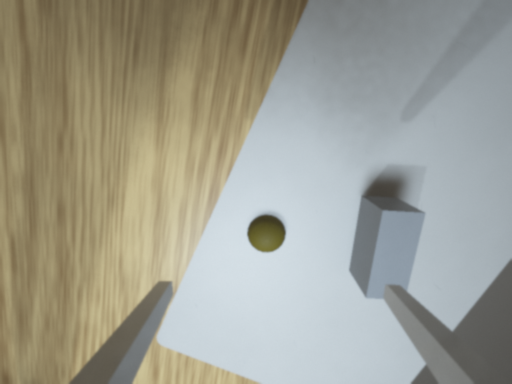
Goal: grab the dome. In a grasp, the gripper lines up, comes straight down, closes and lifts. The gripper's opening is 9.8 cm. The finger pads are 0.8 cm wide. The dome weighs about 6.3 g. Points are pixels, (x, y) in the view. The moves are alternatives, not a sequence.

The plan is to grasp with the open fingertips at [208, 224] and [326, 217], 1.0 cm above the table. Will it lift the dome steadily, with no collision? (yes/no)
no

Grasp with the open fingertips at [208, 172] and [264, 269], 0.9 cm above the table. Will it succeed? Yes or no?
No

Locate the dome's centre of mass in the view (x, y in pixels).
[266, 235]
